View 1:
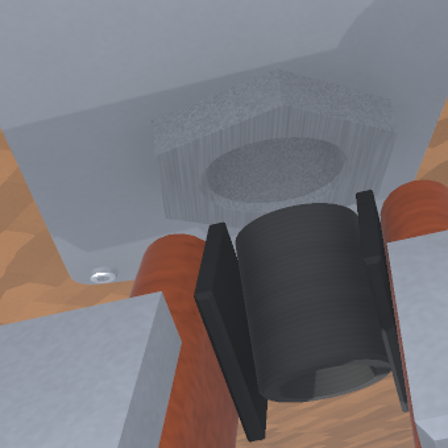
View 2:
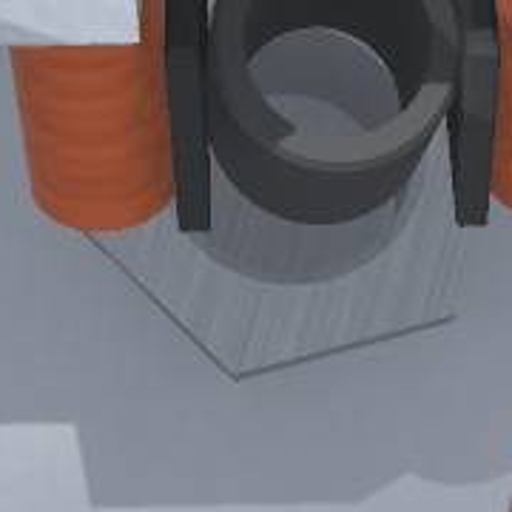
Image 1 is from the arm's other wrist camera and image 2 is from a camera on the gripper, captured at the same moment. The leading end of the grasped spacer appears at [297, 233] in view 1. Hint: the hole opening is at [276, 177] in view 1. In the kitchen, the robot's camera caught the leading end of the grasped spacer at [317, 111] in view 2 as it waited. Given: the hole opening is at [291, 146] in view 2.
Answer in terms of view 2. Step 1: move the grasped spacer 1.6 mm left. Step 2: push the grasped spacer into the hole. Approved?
No. Swing the grasped spacer's back end 2.3 deg left, pivoting on its leading end. Then make that move, and slide it straight in.
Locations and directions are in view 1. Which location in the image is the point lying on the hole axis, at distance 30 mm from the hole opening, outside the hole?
[312, 414]
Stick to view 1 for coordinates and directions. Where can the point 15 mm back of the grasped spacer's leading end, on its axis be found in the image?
[322, 351]
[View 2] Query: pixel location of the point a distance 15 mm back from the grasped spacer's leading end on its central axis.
[333, 55]
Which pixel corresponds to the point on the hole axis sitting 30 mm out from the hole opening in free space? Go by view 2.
[299, 44]
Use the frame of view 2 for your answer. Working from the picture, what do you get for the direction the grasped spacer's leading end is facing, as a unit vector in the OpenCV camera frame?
[-0.10, -0.03, 0.99]
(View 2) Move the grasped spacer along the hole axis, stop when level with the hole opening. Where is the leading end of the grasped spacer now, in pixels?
[314, 136]
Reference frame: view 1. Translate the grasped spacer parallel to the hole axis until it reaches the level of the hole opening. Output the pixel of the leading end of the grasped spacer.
[287, 172]
